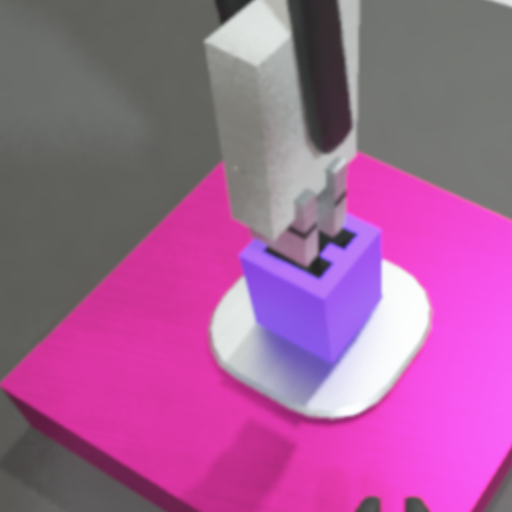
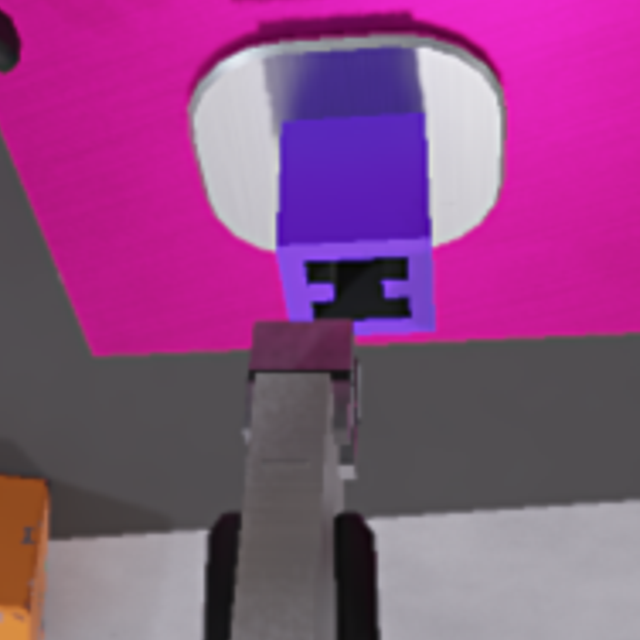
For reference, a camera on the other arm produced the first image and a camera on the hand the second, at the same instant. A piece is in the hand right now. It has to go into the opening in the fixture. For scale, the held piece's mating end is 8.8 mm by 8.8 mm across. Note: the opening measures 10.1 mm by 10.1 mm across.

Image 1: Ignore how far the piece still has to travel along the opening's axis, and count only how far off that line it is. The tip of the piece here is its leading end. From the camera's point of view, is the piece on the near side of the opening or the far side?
The near side.
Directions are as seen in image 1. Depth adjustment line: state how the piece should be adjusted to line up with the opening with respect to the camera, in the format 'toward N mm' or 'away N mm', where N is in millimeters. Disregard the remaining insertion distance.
away 8 mm
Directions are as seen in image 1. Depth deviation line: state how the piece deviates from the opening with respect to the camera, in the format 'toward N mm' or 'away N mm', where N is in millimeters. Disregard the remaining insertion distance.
toward 8 mm
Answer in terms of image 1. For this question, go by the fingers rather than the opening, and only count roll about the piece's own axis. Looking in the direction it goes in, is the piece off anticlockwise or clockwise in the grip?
anticlockwise
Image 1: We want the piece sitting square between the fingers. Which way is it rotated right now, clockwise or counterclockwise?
Right now it's rotated counterclockwise, by 6.2°.
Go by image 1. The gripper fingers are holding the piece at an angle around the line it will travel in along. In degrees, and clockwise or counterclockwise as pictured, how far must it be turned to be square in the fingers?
6.2 degrees, clockwise
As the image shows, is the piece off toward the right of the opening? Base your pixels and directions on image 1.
No
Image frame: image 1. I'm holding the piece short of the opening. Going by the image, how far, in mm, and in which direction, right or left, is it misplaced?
1 mm, left
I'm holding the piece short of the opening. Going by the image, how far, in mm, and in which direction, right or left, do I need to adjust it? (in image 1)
1 mm, right
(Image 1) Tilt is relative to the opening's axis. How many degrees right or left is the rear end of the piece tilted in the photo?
3.5° right.
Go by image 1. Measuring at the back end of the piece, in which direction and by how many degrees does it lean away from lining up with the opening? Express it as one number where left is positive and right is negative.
-3.5°
